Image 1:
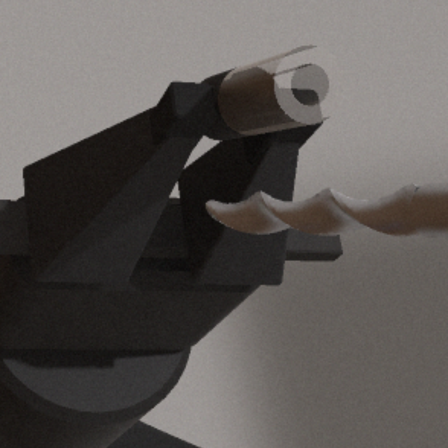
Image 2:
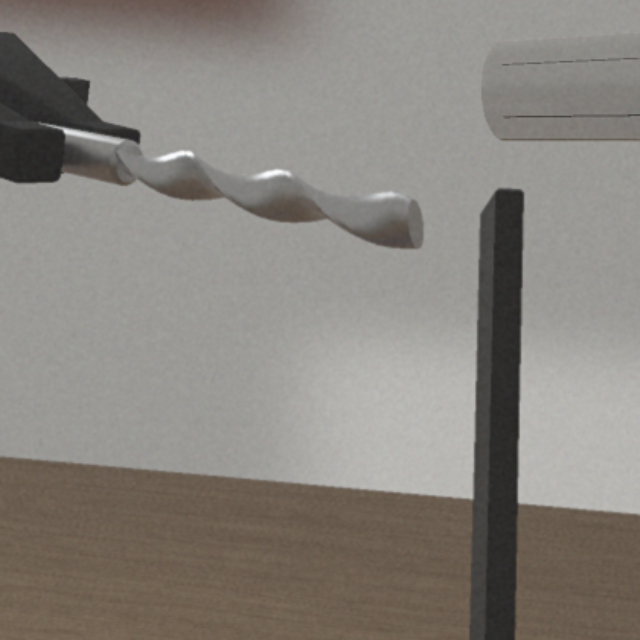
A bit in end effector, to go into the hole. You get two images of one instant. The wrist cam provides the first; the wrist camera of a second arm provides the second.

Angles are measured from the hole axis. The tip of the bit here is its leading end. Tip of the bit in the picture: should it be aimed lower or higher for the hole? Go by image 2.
higher
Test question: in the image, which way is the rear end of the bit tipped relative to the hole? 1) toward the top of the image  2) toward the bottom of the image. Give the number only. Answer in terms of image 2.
1
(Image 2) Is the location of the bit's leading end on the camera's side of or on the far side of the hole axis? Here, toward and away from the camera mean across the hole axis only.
Camera's side
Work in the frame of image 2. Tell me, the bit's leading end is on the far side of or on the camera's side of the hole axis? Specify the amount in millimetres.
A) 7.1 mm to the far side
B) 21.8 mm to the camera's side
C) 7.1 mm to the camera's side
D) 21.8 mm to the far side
B
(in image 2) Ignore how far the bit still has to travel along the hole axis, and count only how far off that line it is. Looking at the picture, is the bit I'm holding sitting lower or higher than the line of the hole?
lower
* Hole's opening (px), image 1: x=310, y=84
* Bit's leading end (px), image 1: x=221, y=213
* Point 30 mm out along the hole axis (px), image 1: x=411, y=58
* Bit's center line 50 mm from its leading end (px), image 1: x=429, y=210
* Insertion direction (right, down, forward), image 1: [-0.22, -0.07, 0.97]
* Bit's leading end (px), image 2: x=416, y=224
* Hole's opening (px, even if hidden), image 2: x=505, y=90
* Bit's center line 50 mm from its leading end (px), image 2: x=128, y=163
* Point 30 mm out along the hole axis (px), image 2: x=325, y=96
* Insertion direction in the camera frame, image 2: [0.76, 0.00, -0.65]
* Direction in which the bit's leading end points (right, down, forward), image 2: [0.76, 0.13, -0.64]
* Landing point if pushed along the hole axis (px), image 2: x=420, y=224
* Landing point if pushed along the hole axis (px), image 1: x=220, y=213
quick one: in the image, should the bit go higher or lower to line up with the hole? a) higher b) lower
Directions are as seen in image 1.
a
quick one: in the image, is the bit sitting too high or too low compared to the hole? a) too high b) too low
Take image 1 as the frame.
b
